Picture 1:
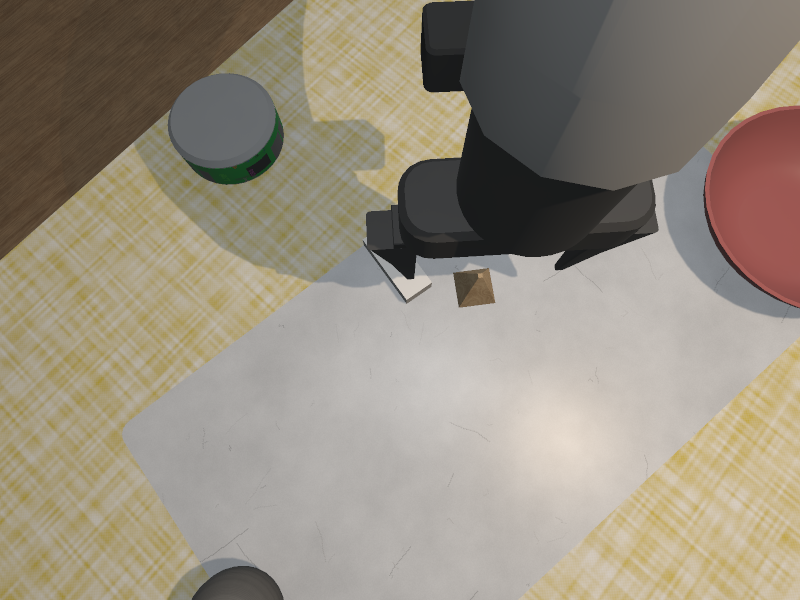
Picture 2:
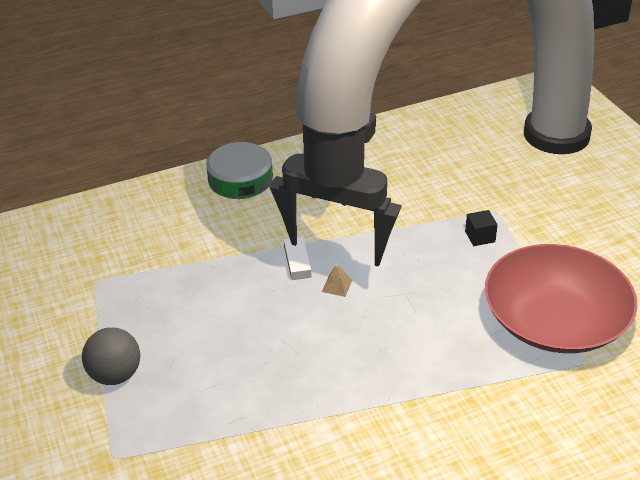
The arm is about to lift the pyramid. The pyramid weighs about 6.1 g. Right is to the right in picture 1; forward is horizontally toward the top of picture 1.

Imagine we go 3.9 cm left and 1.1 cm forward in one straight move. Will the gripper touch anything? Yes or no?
No
